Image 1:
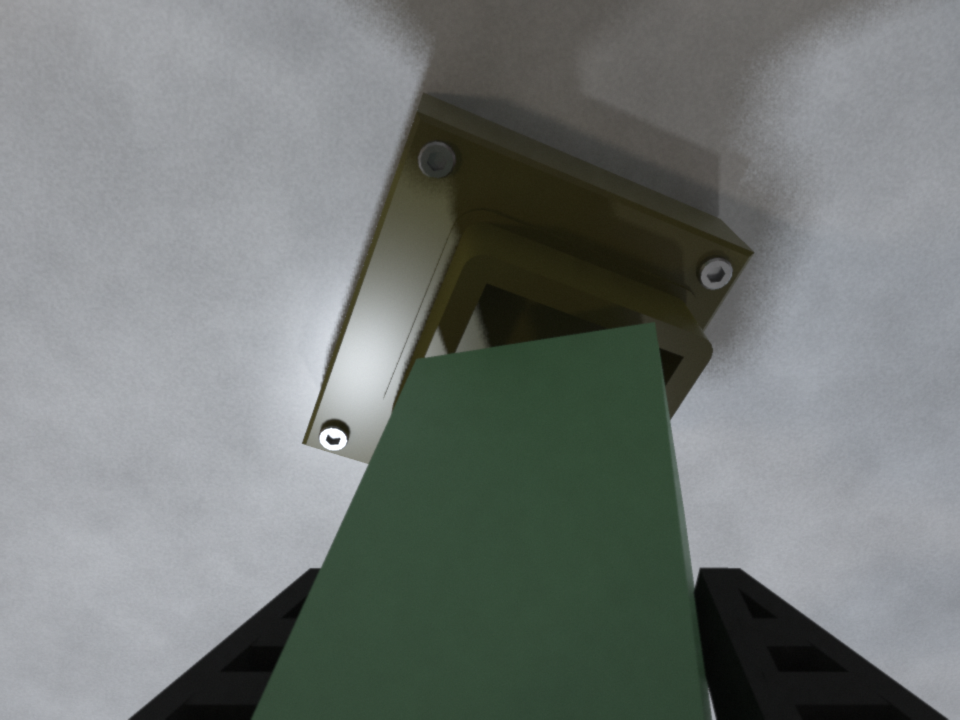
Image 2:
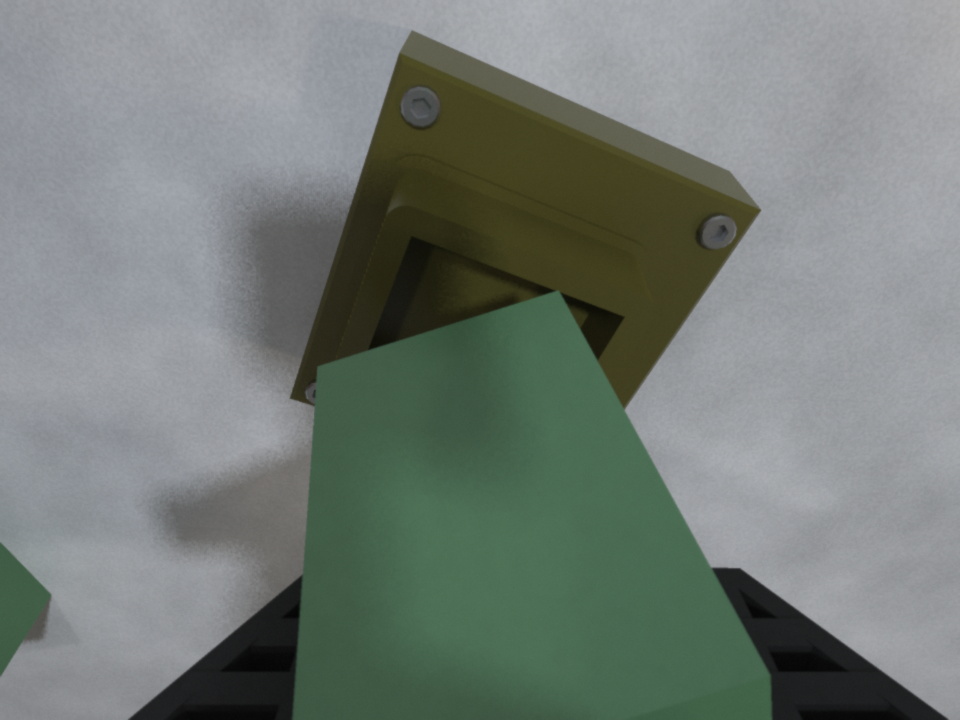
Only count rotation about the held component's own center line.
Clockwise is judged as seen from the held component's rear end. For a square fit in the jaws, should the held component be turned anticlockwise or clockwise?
Clockwise
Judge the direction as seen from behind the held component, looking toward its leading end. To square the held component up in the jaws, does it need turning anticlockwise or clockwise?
Clockwise
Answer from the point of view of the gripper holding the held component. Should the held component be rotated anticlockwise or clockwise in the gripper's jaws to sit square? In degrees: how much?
Clockwise, 15°
